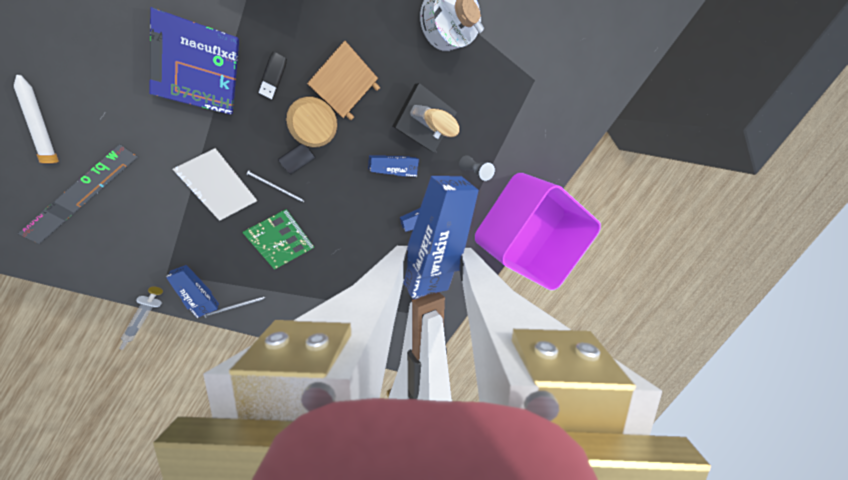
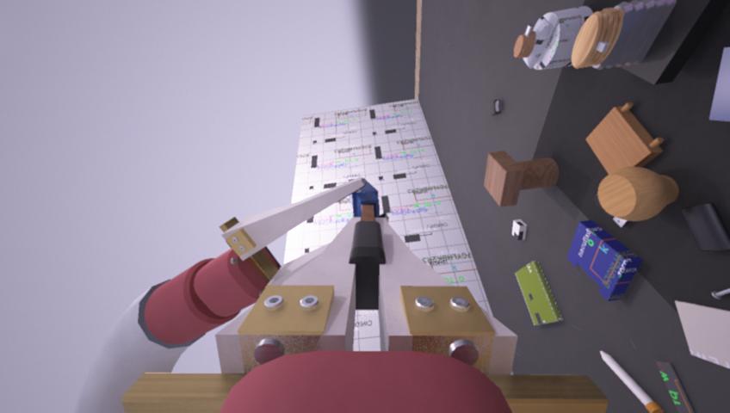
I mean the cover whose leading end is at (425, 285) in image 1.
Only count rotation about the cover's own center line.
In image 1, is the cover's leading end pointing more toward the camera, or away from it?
Away
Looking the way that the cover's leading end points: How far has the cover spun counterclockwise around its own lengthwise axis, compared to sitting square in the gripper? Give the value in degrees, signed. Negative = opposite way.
30
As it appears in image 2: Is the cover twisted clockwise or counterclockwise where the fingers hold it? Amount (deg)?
30° clockwise
